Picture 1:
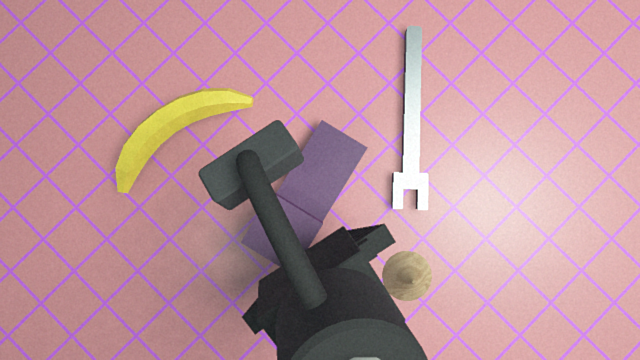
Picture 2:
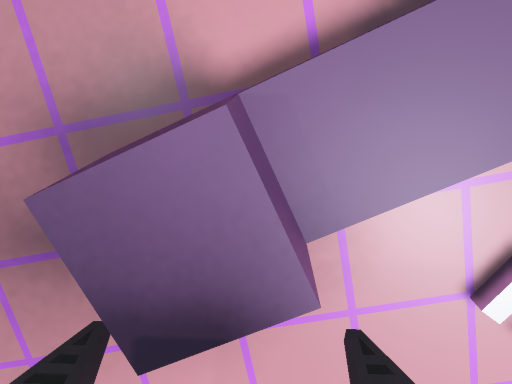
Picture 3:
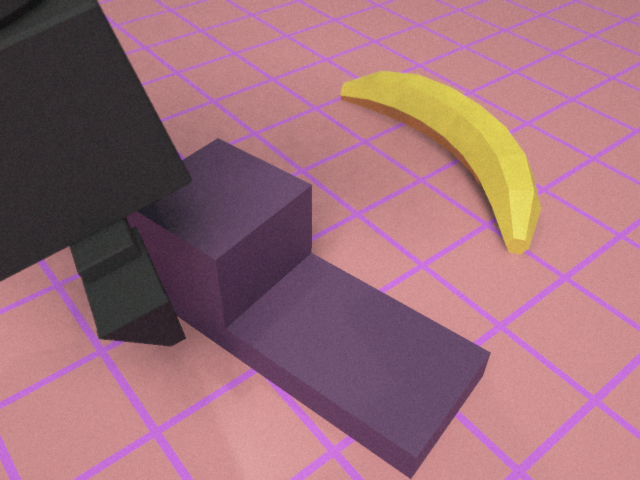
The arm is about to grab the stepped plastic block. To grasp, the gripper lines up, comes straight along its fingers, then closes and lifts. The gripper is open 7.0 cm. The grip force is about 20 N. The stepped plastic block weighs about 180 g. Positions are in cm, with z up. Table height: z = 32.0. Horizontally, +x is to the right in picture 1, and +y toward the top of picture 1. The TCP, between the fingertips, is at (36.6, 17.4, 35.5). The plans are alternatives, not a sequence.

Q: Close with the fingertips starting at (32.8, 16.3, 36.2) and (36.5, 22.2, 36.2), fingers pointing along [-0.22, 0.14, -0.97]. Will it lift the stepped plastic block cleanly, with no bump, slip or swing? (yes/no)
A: yes

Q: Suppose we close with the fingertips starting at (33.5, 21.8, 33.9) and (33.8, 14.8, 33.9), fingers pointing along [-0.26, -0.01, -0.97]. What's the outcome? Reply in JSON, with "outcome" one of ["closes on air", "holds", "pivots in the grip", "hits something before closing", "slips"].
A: {"outcome": "hits something before closing"}

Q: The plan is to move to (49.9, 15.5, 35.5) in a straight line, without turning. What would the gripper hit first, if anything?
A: Nothing

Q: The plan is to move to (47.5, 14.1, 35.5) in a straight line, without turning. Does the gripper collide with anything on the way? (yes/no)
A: no

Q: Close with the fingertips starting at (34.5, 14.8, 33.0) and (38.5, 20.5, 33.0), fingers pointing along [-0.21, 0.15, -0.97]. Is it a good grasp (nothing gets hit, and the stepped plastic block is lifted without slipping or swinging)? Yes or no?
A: No

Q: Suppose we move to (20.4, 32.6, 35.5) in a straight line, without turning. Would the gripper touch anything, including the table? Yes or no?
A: No
